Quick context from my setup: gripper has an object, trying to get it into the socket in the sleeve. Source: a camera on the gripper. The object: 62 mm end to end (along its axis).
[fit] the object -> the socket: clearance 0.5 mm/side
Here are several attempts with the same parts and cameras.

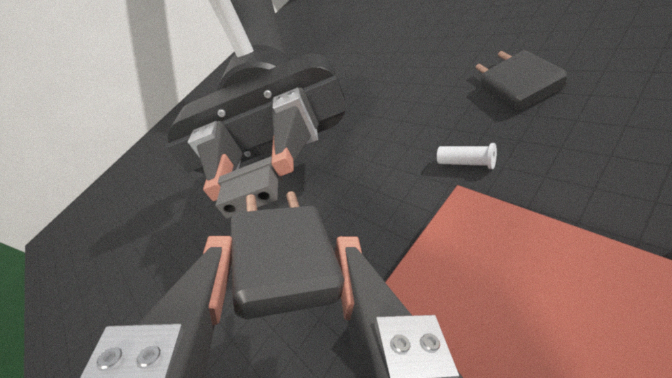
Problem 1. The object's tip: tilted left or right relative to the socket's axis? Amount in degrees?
Left, 8 deg
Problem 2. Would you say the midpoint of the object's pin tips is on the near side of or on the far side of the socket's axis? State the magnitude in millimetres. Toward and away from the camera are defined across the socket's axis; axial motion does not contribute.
Near side, 9 mm
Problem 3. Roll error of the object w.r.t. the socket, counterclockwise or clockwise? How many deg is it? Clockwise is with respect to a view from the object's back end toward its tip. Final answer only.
Clockwise, 27 deg
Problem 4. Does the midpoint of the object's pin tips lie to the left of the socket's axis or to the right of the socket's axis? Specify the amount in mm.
Right, 11 mm
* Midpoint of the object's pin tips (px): (271,196)
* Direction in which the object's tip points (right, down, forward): [-0.28, -0.55, 0.79]

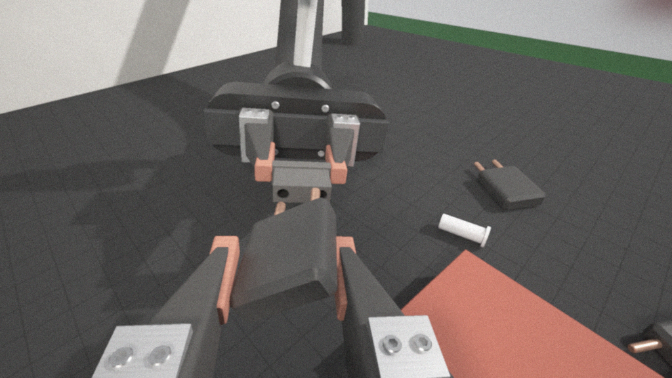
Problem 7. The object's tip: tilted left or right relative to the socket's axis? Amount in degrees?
Right, 6 deg
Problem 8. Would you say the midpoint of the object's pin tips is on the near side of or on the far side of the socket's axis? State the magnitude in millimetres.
0 mm
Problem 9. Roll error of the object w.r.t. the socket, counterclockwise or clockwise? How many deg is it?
Counterclockwise, 31 deg
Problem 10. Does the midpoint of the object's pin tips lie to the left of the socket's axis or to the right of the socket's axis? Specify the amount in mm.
Left, 2 mm
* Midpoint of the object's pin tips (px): (298,198)
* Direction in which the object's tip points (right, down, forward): [-0.01, -0.52, 0.85]
